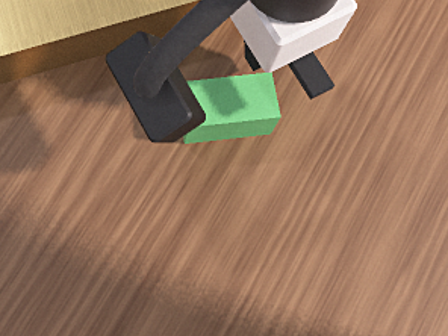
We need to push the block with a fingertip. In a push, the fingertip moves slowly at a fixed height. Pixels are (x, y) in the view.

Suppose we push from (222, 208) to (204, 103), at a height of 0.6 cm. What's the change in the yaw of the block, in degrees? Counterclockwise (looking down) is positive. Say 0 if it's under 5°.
-58
